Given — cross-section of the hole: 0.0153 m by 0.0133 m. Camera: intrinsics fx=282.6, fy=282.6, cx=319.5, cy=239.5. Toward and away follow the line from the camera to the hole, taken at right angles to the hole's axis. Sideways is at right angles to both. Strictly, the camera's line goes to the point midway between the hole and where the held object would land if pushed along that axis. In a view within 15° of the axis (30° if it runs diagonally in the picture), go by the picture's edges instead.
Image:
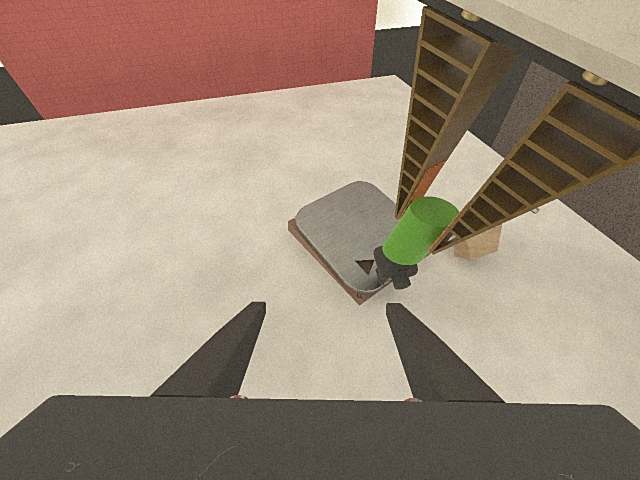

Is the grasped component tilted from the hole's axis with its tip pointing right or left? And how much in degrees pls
Left, 6 degrees
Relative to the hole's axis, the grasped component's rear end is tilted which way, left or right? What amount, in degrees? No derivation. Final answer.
Right, 6 degrees
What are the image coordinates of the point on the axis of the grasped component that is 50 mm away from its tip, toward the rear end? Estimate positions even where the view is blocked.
[415, 236]
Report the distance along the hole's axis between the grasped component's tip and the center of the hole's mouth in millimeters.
4.7 mm
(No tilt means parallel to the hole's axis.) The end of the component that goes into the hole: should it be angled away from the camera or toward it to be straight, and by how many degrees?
Away from the camera, 3°
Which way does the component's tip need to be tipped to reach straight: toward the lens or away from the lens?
Away from the lens, by 3°.
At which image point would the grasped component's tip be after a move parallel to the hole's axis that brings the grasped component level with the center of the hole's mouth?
[380, 280]
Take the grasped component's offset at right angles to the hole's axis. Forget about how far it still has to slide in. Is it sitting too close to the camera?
Yes
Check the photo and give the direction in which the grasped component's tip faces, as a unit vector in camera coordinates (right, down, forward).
[-0.19, 0.57, 0.80]
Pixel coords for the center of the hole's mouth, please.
[365, 265]
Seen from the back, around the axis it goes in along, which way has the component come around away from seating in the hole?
Clockwise
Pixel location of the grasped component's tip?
[382, 277]
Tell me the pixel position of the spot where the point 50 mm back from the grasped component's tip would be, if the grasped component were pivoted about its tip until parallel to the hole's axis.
[404, 235]
